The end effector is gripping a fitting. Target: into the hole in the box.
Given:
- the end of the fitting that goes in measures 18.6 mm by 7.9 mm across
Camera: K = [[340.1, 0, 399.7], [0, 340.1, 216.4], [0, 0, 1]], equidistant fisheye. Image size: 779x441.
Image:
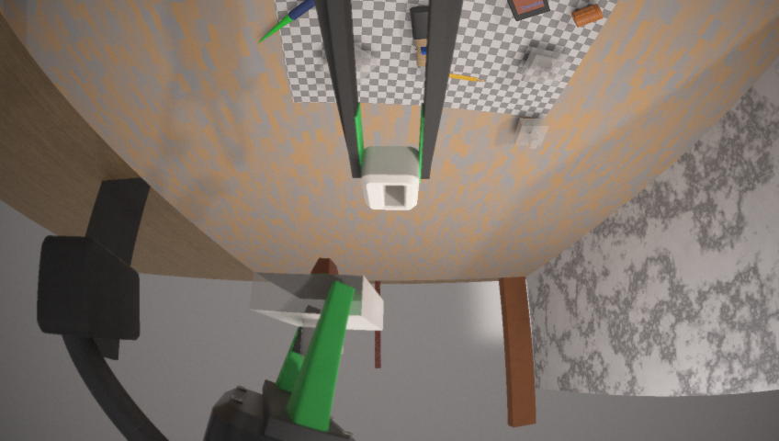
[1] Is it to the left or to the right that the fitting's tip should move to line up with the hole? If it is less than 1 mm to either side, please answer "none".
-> right
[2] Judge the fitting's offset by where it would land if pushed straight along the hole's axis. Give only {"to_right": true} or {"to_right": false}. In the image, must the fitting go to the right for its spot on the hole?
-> {"to_right": true}
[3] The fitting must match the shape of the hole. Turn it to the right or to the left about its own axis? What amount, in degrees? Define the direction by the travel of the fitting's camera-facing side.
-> 5.6° right
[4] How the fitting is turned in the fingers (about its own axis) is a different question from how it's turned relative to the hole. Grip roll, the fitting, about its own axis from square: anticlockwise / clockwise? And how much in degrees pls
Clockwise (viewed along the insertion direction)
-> 28.3° anticlockwise
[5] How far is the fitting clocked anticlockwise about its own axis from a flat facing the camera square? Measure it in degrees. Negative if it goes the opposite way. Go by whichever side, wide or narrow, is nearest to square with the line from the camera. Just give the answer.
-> 18.6
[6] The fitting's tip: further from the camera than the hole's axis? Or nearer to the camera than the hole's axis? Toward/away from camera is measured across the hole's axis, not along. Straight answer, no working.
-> further
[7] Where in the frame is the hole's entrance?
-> (394, 197)
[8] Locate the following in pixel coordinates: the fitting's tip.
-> (328, 261)
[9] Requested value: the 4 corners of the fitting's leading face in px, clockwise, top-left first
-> (318, 257), (329, 257), (336, 265), (326, 265)
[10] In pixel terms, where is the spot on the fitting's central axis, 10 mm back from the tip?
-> (326, 284)
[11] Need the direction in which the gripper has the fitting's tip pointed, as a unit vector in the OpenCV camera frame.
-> [0.02, -0.91, 0.42]
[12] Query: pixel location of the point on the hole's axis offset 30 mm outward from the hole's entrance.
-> (391, 265)
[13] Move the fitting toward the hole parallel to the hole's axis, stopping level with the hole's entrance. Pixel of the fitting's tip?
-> (333, 208)
